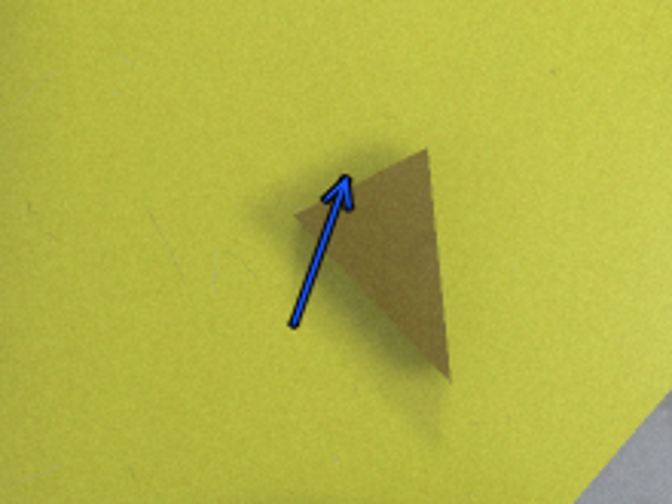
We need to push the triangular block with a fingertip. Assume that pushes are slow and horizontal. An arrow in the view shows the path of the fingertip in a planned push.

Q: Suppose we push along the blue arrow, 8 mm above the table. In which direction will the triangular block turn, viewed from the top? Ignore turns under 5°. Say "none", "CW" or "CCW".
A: CW
